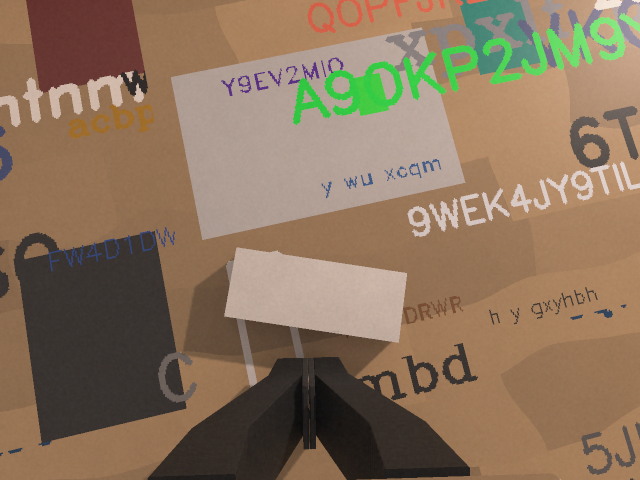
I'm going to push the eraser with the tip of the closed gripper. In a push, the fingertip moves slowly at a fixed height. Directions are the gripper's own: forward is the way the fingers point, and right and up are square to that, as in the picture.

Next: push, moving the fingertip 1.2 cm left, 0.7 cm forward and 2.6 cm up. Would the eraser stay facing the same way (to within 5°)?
No.

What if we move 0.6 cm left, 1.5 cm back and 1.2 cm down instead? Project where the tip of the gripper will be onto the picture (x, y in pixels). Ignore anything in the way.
(289, 439)
